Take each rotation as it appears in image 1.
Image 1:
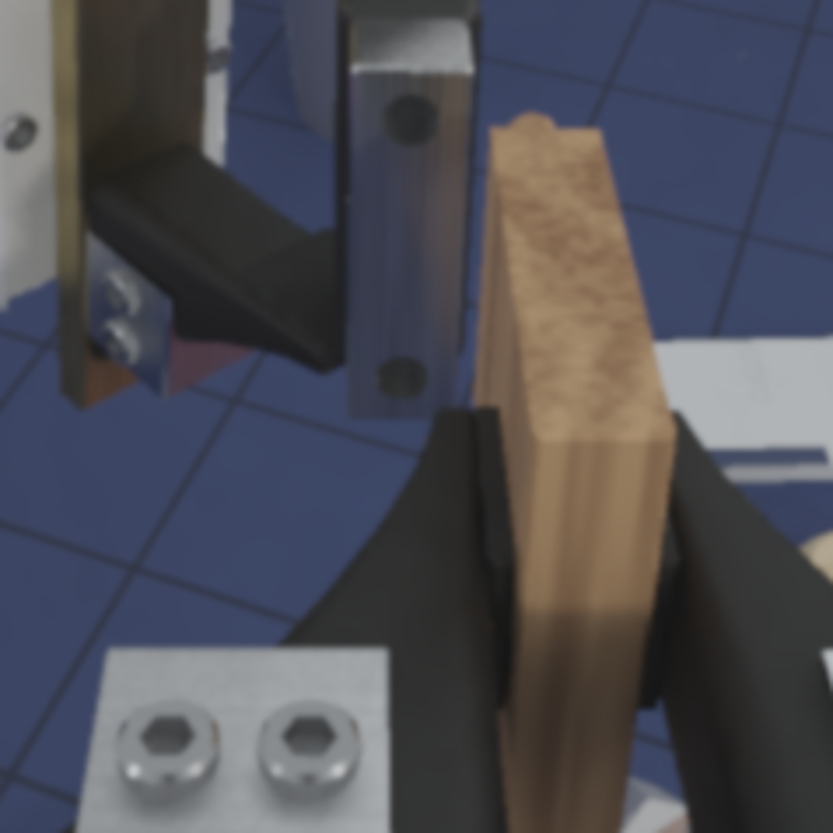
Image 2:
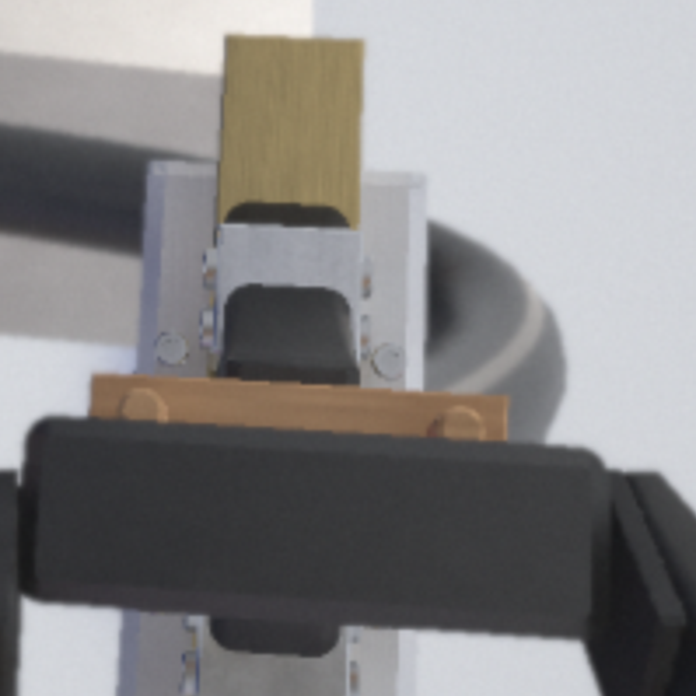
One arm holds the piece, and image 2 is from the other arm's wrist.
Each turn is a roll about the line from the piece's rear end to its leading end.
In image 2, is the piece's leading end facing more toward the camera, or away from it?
toward
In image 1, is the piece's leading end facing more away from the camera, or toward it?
away
